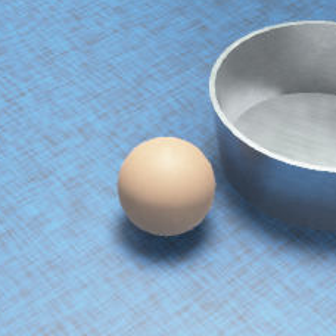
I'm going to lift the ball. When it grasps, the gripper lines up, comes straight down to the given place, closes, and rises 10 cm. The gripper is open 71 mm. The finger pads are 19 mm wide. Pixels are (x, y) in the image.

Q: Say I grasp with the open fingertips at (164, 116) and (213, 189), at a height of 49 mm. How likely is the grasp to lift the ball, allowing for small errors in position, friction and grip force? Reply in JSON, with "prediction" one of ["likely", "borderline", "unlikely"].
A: {"prediction": "unlikely"}
